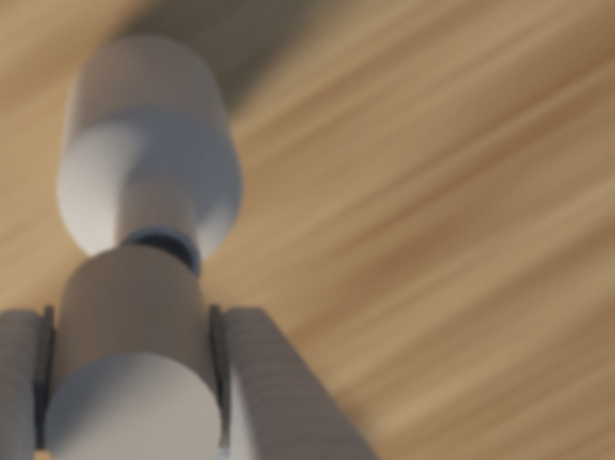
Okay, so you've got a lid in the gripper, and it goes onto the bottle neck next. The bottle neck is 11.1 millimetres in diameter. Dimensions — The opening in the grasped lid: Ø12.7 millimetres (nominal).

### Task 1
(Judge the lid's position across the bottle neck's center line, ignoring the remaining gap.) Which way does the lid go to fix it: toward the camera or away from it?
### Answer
Toward the camera, 2.9 mm.
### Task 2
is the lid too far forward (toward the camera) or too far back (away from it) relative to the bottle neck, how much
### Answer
too far back, 2.9 mm
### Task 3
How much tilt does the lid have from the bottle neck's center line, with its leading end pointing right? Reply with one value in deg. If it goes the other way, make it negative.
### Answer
1
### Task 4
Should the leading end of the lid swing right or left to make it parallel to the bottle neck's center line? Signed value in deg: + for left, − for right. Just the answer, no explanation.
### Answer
1
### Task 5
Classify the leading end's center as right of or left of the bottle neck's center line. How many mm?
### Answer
left, 3.3 mm
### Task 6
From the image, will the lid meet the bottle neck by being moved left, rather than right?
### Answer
No
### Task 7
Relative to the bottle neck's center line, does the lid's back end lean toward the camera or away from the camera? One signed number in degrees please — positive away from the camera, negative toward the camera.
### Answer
0
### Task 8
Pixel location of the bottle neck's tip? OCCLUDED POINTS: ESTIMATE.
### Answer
(157, 267)
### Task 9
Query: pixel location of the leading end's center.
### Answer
(132, 310)
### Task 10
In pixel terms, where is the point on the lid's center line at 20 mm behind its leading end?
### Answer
(132, 415)
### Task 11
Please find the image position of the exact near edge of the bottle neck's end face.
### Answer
(154, 226)
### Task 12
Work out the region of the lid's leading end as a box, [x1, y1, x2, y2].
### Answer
[59, 244, 204, 373]
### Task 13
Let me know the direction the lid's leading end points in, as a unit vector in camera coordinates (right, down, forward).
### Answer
[-0.02, -0.26, 0.97]
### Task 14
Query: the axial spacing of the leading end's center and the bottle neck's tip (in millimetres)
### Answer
4.7 mm
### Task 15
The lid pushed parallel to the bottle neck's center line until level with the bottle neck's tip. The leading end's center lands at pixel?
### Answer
(131, 290)
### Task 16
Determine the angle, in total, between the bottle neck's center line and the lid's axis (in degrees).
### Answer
1 degree
